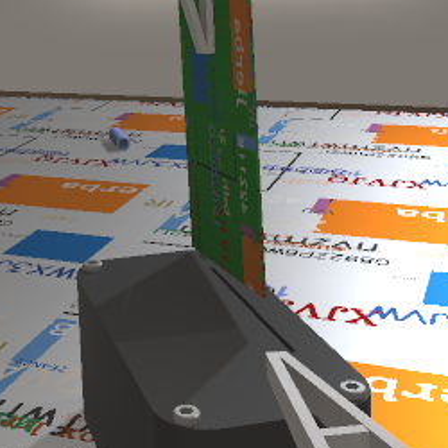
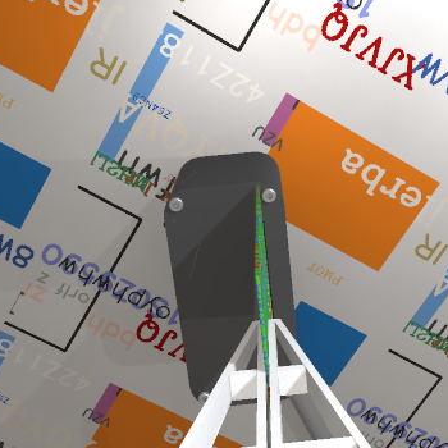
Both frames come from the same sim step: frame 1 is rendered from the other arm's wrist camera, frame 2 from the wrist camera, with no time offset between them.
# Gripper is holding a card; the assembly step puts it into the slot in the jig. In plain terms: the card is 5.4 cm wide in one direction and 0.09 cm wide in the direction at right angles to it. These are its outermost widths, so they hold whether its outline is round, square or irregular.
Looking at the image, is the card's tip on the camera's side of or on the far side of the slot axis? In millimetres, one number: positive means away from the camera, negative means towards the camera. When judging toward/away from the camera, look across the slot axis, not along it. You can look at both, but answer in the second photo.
-15
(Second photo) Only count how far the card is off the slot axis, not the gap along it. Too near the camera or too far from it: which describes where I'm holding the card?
Too near the camera.
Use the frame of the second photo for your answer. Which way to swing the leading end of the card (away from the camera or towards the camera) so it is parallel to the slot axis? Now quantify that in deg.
6° towards
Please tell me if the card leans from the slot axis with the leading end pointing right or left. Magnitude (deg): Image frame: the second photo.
0°
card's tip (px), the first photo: [225, 270]
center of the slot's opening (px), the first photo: [248, 305]
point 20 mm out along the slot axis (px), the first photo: [246, 227]
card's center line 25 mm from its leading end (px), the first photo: [220, 175]
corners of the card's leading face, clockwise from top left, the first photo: [193, 248], [196, 247], [264, 297], [260, 297]
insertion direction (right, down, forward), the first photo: [0.05, 0.99, 0.16]
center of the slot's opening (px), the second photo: [269, 285]
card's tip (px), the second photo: [264, 254]
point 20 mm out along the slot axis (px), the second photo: [270, 313]
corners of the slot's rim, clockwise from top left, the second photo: [261, 224], [264, 223], [276, 343], [273, 343]
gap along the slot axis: 4 mm
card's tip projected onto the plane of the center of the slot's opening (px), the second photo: [264, 250]
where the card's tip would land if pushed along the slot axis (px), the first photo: [225, 283]
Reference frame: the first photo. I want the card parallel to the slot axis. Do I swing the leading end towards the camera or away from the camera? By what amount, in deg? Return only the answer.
5° away
